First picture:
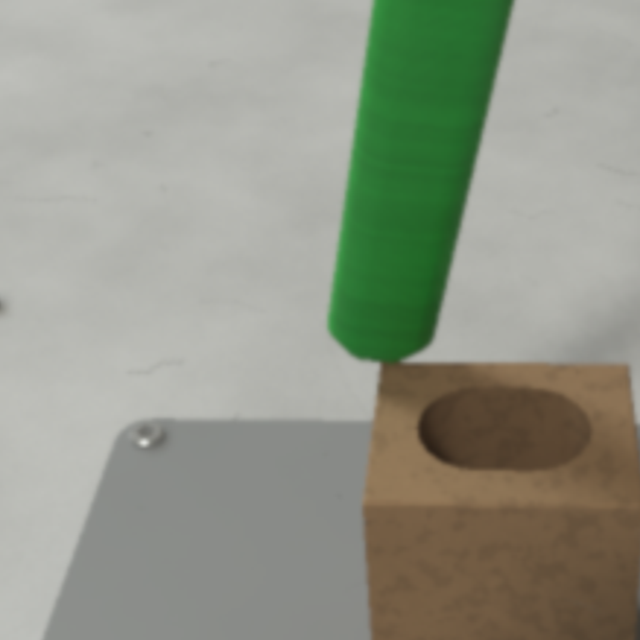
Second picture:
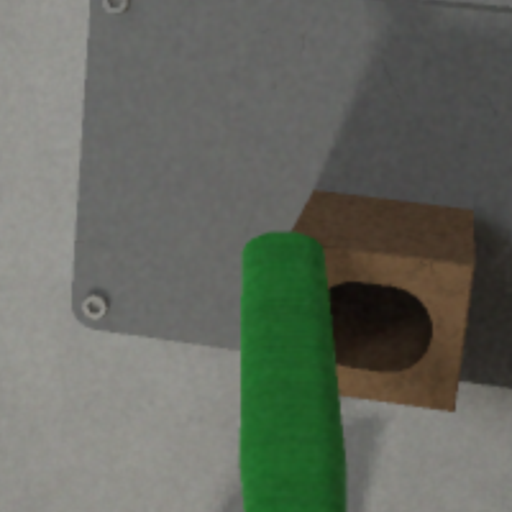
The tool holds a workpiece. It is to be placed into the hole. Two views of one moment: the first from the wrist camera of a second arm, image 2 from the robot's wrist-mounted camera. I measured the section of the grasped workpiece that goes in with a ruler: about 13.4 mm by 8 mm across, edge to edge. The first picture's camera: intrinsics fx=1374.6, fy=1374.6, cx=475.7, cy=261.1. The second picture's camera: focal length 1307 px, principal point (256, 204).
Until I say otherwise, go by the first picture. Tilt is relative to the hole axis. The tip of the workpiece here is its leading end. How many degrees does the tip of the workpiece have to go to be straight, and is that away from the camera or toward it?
14.8°, toward the camera

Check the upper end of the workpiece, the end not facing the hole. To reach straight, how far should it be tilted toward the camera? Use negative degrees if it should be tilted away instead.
-14.8°
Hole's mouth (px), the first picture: (504, 427)
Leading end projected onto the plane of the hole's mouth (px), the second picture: (284, 241)
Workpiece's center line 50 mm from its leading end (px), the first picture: (438, 29)

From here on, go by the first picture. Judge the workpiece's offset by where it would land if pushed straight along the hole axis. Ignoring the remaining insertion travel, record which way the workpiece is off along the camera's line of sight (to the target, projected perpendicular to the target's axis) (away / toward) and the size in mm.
Away, 14 mm

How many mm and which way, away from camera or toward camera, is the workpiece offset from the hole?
14 mm away from the camera.
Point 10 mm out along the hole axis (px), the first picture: (505, 359)
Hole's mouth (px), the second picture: (370, 327)

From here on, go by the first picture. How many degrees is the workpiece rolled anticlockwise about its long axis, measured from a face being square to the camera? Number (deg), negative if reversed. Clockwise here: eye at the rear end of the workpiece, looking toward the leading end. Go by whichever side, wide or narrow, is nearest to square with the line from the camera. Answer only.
+7.2
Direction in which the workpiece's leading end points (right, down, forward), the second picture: [0.00, -0.46, 0.89]
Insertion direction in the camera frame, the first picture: [0.00, 0.84, 0.55]
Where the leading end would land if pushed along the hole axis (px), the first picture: (378, 360)
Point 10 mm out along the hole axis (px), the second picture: (366, 346)

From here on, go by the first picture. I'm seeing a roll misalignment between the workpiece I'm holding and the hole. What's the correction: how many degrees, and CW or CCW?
3.8° CW

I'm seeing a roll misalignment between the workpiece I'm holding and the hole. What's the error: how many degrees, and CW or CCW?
3.8° CCW
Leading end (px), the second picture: (282, 244)

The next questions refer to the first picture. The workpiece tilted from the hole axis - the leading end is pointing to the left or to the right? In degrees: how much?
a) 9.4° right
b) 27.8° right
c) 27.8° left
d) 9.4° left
d

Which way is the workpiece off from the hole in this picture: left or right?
left
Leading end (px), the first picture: (377, 346)
